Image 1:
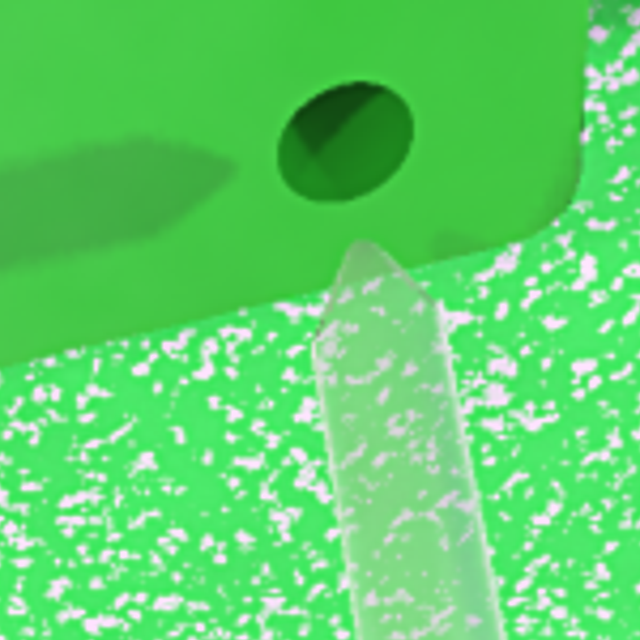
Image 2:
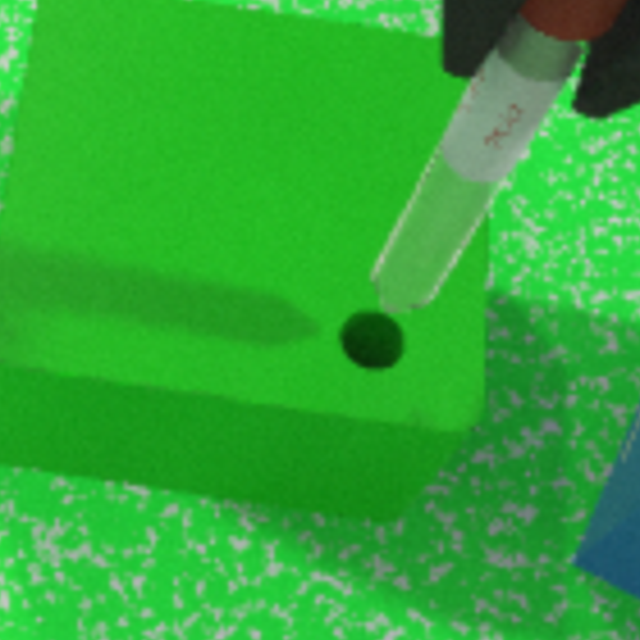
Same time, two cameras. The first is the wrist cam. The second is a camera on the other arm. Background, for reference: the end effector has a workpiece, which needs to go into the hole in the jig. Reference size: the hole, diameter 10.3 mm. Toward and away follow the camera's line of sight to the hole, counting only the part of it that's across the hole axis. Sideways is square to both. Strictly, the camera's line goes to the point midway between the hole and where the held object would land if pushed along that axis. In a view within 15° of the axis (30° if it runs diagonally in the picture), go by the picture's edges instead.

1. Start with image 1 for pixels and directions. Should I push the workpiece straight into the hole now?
Yes. It's lined up and straight, so guide it straight in.
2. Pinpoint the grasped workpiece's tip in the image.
(362, 253)
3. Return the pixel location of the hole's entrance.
(345, 144)
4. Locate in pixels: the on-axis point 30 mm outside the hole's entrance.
(401, 447)
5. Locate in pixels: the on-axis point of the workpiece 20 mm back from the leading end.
(399, 463)
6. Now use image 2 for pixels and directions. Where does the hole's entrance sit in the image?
(372, 340)
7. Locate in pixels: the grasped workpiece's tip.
(390, 306)
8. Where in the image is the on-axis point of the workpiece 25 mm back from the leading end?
(437, 223)
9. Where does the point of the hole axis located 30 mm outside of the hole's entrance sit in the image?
(427, 246)
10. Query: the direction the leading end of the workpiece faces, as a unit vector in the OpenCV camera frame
[-0.06, 0.42, 0.91]
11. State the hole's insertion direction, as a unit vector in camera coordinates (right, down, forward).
[-0.06, 0.42, 0.91]
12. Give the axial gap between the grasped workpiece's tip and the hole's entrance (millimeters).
11.4
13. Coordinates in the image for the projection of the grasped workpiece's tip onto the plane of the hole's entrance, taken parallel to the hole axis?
(371, 339)
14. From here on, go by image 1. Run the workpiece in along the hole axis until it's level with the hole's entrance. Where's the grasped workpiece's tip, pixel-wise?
(341, 144)
